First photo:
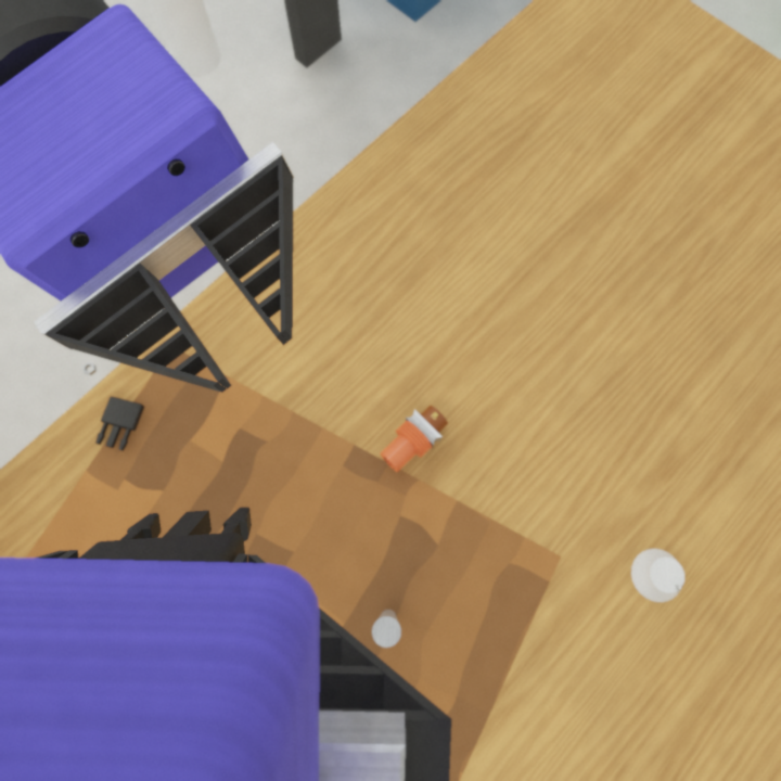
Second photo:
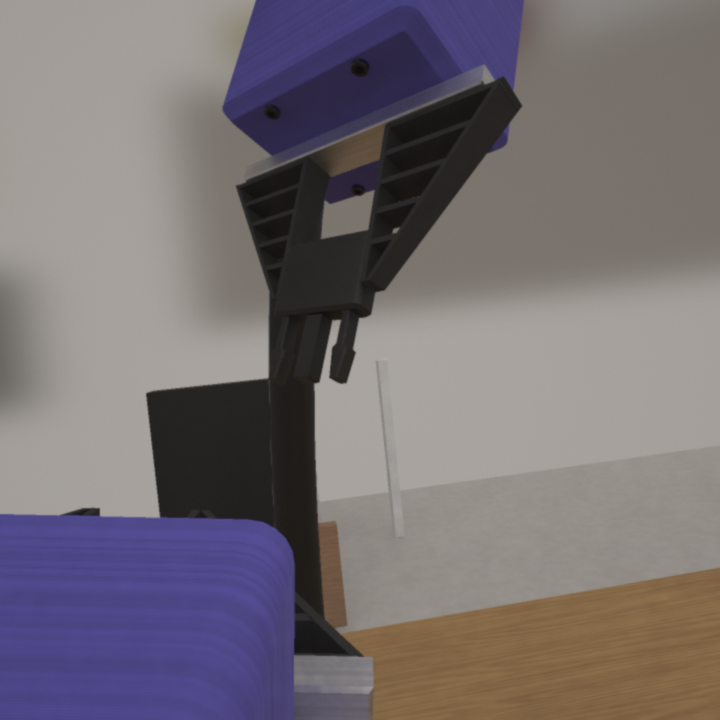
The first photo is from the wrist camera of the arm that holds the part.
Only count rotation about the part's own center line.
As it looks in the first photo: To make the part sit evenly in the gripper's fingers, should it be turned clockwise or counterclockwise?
Clockwise
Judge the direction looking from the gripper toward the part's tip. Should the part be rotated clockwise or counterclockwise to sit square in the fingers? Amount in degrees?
5 deg clockwise
